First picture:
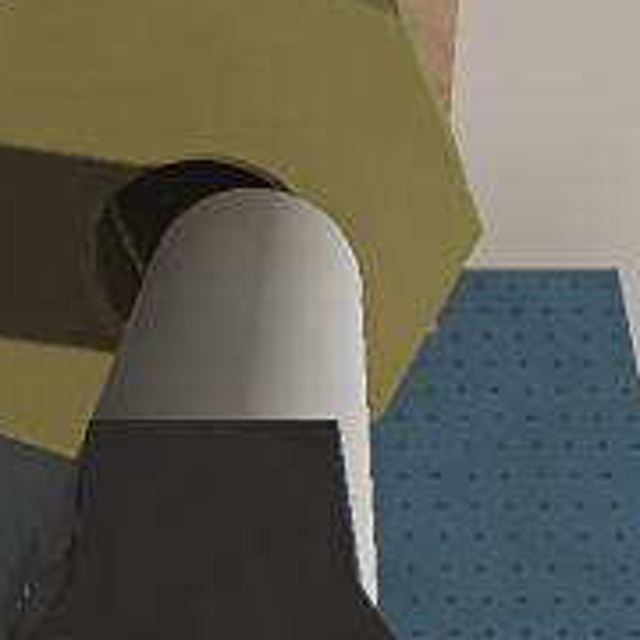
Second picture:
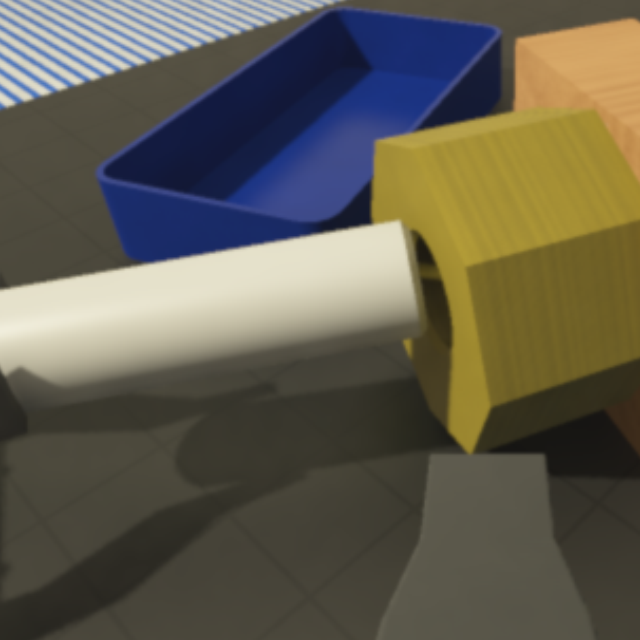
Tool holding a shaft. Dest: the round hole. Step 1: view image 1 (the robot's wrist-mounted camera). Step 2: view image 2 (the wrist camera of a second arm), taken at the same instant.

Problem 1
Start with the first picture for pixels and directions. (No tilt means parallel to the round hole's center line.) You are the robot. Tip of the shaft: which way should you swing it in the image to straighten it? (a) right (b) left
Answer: b
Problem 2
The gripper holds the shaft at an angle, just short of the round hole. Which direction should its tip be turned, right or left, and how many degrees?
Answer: Left, 4 degrees
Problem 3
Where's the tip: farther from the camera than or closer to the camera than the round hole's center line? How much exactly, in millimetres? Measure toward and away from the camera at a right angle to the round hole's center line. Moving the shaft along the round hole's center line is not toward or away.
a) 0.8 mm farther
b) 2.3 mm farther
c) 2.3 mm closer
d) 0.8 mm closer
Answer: b
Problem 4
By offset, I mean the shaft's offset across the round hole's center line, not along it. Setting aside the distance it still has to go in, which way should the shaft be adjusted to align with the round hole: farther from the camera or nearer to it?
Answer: Nearer
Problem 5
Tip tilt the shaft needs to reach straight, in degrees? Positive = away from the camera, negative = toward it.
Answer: -13°
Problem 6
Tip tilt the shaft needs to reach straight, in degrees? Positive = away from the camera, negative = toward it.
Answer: -13°
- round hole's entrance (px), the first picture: (199, 263)
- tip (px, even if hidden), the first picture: (254, 287)
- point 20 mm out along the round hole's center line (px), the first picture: (198, 335)
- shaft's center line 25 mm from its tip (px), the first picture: (245, 344)
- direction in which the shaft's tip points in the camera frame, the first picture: [0.07, -0.25, 0.97]
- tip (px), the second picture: (418, 277)
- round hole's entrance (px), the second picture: (428, 293)
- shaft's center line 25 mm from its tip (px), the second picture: (321, 295)
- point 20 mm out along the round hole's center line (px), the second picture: (356, 313)
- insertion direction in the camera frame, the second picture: [0.91, -0.26, 0.32]
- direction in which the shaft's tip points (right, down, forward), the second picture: [0.98, -0.18, 0.11]
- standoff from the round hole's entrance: 3.2 mm
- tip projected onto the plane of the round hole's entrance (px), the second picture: (429, 274)
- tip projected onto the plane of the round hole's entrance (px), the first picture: (254, 276)
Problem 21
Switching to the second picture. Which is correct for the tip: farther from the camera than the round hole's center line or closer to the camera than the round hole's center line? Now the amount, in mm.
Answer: 6.7 mm closer
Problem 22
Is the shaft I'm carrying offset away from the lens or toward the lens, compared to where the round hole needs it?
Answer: It's offset toward the lens.
